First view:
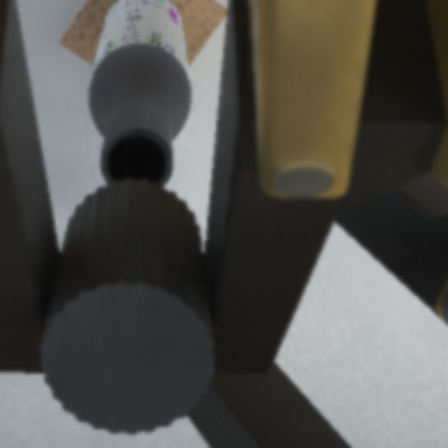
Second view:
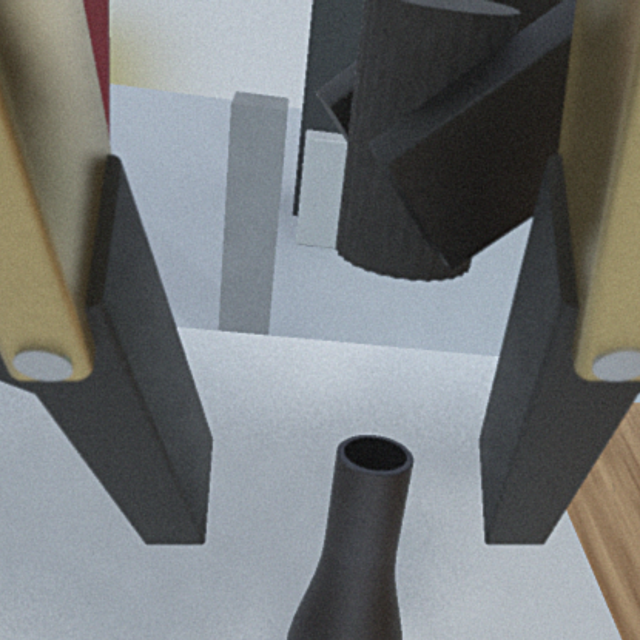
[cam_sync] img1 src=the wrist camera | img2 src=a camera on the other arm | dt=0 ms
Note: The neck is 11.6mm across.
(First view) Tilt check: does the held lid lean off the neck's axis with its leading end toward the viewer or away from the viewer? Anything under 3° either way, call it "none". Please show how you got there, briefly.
If it were straight, the held lid would be seen about 23° from end-on
It's seen about 23° from end-on
Its back end leans 23 - 23 = 0°
So: none

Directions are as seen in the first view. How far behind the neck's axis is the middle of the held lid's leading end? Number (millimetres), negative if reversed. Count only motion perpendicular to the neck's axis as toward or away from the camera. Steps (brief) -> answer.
The first view: leading end at [133, 244], neck at [136, 164]
The second view: leading end at [402, 255], neck at [375, 453]
Let g be the gap along the axis, d the offset away from the first view's camera, and s the offset to the right in the first view
s ≈ 0.0 mm
In the first view it looks 10.3 mm out along the axis: 0.32 g + 0.95 d = 10.3
In the second view it looks 26.2 mm out along the axis: 0.86 g - 0.16 d - 0.49 s = 26.2
Solving: g = 30.6 mm, d = 0.5 mm
So: 0.5

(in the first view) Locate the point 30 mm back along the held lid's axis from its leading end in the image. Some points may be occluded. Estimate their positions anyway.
[127, 358]

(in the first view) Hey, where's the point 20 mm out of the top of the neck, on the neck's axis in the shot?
[134, 210]

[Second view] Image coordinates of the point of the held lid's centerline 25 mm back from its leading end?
[434, 52]

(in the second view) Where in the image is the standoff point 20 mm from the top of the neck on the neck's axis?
[395, 330]

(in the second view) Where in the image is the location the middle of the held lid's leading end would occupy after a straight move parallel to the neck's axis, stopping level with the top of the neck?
[371, 453]

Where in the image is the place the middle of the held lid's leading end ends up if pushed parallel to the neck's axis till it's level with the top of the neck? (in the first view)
[136, 168]

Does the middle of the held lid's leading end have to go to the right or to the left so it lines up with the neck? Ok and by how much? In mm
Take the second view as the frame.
Right, 0.6 mm
